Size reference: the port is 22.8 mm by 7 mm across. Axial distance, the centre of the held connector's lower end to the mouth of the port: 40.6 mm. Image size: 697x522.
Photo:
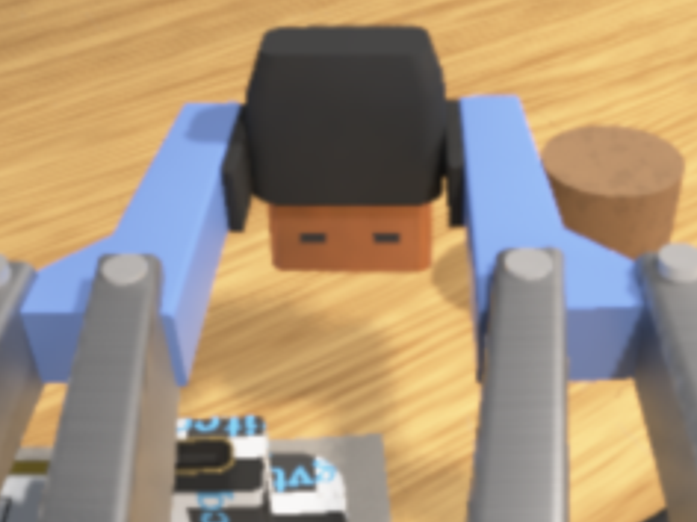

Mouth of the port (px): (164, 456)
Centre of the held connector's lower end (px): (352, 260)
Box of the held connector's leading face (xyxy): [270, 247, 432, 273]
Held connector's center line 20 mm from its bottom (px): (347, 131)
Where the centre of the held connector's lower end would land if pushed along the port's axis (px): (365, 462)

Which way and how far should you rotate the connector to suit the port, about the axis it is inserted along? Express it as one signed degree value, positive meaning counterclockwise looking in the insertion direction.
+5°

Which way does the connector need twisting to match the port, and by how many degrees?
Counterclockwise, 5°

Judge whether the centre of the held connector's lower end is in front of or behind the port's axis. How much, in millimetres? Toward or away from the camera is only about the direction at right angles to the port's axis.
8.1 mm in front

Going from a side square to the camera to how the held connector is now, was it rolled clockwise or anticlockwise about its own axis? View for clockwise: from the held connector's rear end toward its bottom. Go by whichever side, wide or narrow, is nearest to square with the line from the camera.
Clockwise

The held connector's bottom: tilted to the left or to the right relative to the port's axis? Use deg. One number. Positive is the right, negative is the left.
-1

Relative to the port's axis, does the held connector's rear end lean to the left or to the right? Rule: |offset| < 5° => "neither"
neither
